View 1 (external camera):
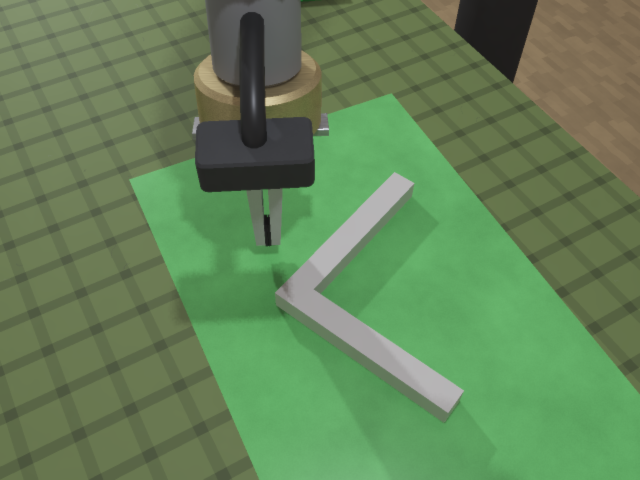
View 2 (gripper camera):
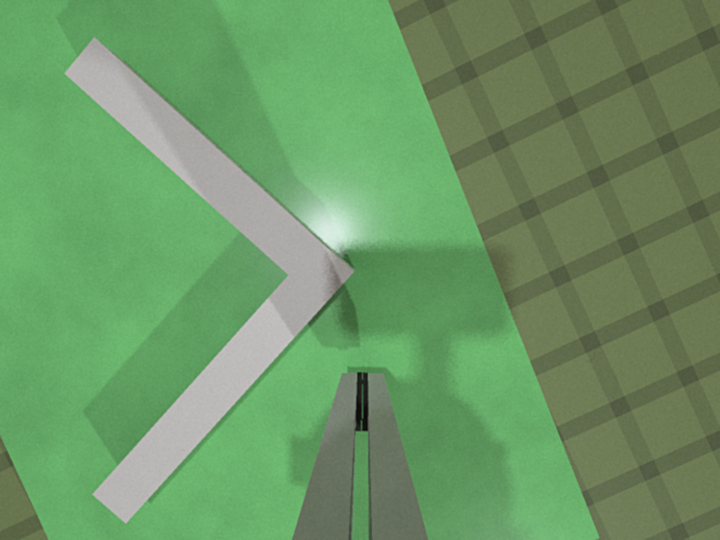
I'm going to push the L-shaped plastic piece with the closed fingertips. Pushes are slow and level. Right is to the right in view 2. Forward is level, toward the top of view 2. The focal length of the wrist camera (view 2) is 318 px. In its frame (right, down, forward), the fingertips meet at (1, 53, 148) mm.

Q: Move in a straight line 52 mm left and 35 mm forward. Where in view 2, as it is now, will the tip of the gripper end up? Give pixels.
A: (249, 309)

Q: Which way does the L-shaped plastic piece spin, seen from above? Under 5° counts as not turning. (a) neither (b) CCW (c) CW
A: a

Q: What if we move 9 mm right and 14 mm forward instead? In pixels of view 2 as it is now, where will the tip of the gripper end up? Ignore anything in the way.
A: (381, 356)
